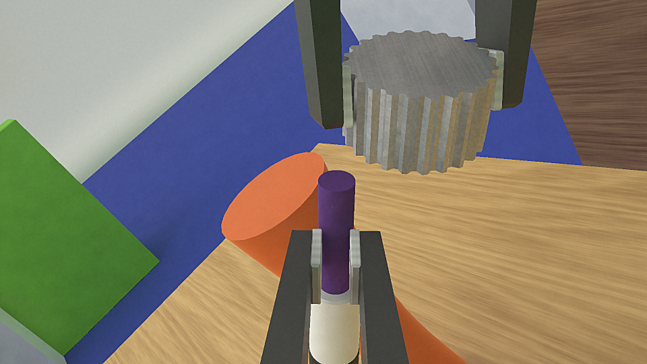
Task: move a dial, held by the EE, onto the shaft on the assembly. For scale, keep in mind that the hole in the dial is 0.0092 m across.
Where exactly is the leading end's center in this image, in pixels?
(412, 132)
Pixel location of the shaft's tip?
(336, 180)
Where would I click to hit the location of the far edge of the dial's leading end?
(411, 100)
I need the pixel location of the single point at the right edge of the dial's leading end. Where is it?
(478, 135)
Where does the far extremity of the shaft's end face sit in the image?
(338, 170)
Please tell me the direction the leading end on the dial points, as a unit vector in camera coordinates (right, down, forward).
[0.02, 0.78, 0.62]
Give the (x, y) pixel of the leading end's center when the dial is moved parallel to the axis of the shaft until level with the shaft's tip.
(410, 150)
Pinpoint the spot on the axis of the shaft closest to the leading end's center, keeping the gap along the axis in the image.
(337, 161)
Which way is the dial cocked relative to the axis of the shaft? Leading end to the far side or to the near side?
Far side
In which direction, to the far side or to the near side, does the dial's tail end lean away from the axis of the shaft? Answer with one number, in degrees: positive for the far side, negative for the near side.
-3
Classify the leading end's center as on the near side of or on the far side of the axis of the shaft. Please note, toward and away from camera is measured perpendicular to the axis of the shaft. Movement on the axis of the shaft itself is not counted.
Far side
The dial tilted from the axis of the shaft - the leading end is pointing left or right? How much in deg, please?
Right, 1°
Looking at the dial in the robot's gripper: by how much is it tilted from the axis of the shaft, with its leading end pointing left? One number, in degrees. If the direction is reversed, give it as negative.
-1
